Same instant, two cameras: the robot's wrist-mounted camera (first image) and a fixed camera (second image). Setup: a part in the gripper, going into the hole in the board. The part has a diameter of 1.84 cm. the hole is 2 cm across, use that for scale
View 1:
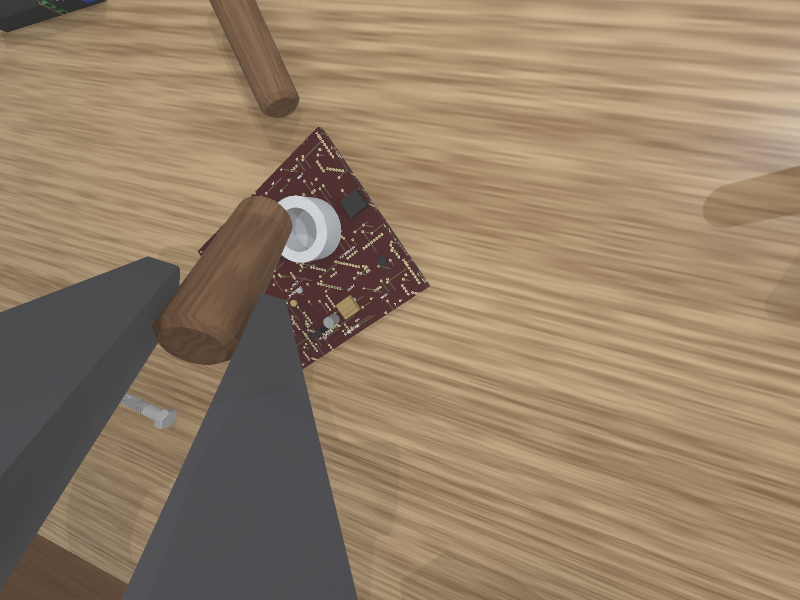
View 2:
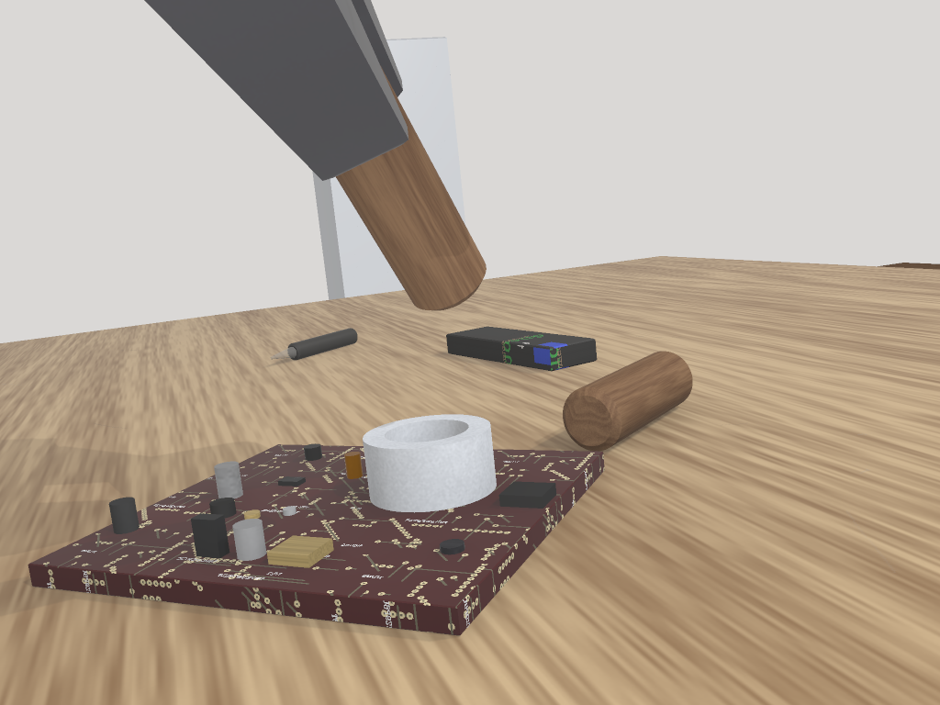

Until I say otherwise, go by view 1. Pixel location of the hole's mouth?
(297, 230)

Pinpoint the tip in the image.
(266, 217)

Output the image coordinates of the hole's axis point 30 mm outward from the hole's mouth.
(251, 232)

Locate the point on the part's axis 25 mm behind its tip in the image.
(241, 262)

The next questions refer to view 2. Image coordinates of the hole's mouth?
(426, 430)

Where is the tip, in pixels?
(452, 288)

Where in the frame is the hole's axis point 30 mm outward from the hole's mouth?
(412, 304)

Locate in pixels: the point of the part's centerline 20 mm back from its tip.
(411, 217)

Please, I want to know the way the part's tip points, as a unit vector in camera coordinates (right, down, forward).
[0.41, 0.70, 0.58]

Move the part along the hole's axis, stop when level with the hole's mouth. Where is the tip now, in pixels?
(467, 432)

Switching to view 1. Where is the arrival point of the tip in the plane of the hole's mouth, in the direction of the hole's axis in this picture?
(315, 217)

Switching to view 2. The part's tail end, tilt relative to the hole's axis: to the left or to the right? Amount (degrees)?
21 degrees left

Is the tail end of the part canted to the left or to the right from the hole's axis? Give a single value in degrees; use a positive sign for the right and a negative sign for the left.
-21

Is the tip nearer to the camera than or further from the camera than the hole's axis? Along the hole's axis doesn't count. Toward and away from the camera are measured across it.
nearer

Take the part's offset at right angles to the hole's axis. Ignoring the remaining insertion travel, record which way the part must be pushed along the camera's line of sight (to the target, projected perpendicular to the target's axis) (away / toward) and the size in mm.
Away, 6.3 mm

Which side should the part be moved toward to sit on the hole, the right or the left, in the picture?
left

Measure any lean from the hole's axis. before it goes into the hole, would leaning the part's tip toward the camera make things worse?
no

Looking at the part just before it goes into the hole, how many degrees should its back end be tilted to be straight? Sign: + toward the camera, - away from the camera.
-28°

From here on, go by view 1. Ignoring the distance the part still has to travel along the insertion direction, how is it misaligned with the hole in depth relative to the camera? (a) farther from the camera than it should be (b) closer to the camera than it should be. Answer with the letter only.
b

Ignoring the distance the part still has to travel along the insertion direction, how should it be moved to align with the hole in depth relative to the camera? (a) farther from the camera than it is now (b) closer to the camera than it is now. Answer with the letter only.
a
